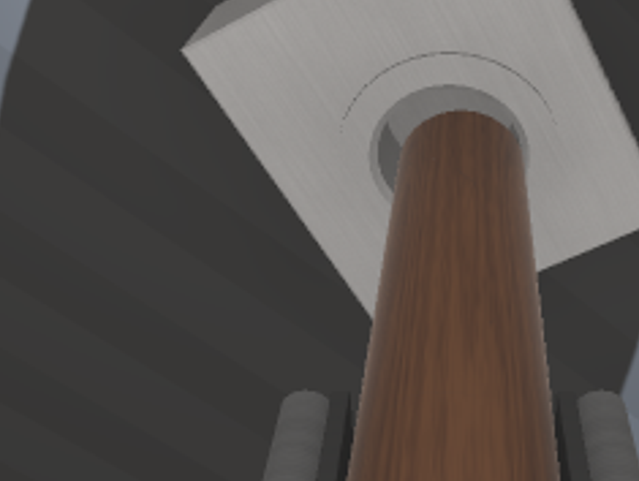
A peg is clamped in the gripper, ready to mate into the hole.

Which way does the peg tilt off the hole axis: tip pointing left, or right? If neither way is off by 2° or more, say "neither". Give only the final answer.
neither
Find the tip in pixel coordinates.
(461, 167)
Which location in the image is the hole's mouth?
(449, 159)
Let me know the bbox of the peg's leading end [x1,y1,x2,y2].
[399, 110, 523, 220]
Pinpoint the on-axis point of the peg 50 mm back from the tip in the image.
(457, 324)
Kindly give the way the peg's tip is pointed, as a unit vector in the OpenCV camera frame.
[0.02, -0.48, 0.88]
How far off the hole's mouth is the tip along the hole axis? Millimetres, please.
3.5 mm
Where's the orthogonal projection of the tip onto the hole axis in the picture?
(449, 167)
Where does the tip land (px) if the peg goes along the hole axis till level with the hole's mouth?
(461, 159)
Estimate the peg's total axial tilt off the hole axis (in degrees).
1°
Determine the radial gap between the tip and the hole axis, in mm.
2.5 mm
